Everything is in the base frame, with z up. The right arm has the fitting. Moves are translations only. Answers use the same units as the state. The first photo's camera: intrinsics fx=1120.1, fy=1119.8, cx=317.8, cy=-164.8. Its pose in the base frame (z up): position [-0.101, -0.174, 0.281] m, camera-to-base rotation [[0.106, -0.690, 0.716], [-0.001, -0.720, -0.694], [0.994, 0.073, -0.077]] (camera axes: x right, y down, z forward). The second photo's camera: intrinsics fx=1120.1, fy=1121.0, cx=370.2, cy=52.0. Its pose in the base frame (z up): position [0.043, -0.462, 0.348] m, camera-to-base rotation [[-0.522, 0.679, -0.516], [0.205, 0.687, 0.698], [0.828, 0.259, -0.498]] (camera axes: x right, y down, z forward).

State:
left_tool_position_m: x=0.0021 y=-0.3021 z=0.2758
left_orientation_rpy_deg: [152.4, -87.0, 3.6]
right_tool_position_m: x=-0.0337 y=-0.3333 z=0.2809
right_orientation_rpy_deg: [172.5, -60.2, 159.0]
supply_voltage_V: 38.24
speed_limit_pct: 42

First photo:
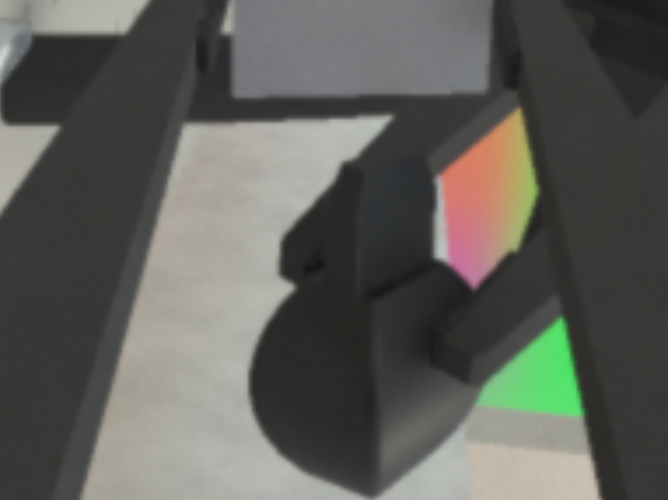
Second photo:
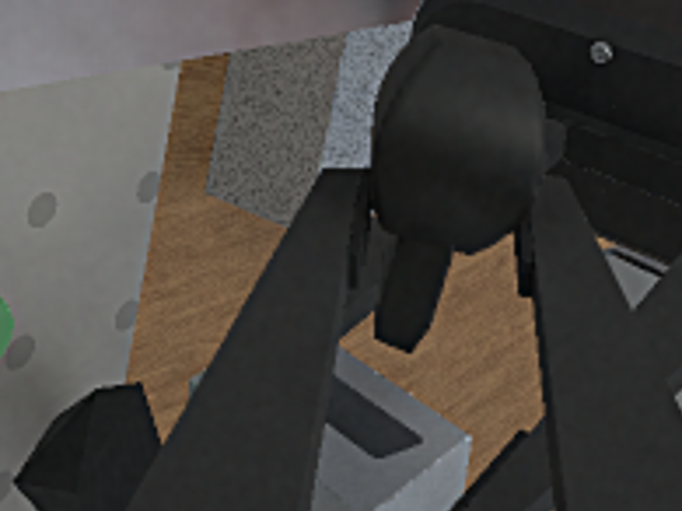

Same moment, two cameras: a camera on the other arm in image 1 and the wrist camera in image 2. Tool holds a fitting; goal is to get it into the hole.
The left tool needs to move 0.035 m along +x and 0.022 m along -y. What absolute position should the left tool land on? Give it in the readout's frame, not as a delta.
x=0.0371 y=-0.3241 z=0.2758
